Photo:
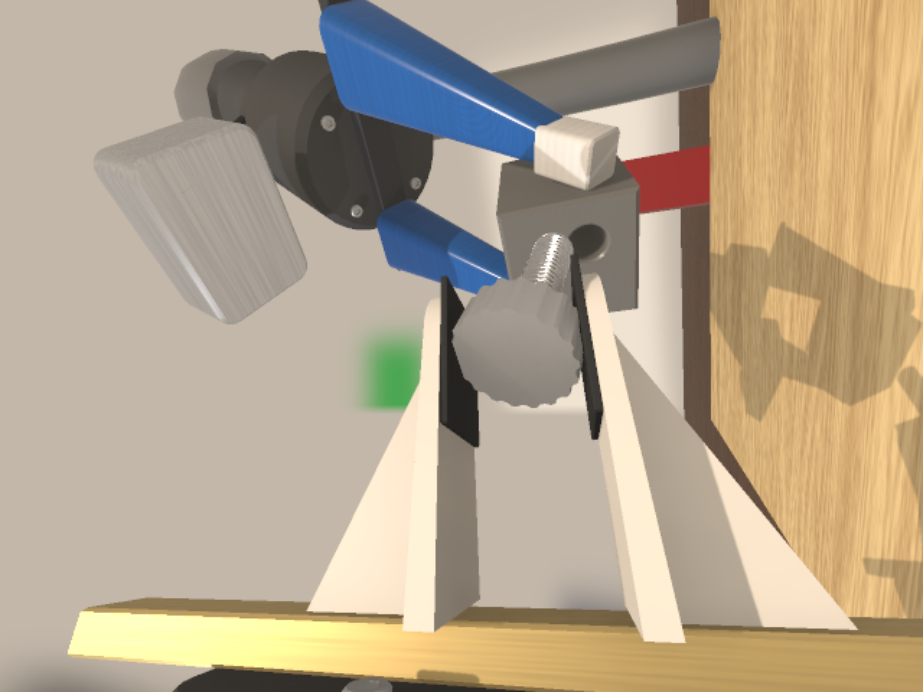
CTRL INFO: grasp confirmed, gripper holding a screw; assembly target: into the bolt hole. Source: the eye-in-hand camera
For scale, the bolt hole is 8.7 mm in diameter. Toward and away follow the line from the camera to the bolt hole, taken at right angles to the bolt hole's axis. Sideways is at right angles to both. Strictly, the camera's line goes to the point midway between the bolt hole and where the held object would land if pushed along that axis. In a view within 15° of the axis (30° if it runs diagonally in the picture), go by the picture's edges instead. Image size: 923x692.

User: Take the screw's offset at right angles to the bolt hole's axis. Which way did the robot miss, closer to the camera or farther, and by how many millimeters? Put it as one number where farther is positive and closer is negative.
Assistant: -6 mm
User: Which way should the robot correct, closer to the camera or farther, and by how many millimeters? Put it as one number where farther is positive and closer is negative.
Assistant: +6 mm
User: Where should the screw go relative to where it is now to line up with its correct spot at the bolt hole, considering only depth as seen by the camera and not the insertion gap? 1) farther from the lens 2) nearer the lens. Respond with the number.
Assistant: 1
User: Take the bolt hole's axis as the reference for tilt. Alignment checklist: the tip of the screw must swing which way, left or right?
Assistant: left
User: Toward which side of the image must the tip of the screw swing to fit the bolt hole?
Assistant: Left
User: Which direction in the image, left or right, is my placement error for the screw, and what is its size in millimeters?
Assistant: Left, 7 mm
